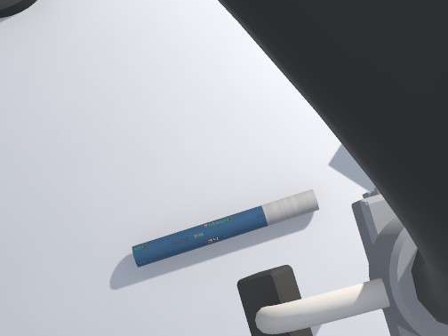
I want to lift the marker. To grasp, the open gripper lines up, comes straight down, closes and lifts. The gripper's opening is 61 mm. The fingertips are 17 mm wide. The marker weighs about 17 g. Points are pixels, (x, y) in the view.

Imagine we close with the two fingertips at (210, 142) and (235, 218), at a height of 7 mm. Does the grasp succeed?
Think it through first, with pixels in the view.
Way in: a finger hits the marker at (227, 227).
Answer: No.
